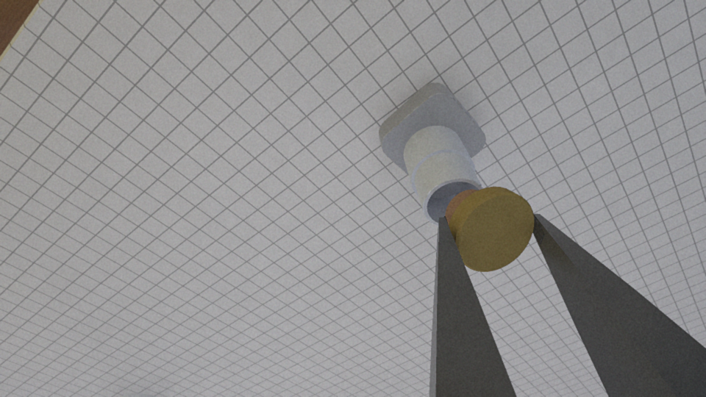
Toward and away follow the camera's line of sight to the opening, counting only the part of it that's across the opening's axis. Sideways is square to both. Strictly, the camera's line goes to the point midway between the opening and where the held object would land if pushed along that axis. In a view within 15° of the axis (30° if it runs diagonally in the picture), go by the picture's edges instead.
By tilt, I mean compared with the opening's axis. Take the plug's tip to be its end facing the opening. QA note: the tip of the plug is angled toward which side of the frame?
Left
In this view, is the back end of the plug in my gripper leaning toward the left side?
No
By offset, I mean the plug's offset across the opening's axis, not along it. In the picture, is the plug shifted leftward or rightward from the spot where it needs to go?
It's shifted rightward.
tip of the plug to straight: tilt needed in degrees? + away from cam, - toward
-8°
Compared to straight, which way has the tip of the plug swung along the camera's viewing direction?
Away from the camera
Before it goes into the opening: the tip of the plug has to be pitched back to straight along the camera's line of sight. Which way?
Toward the lens
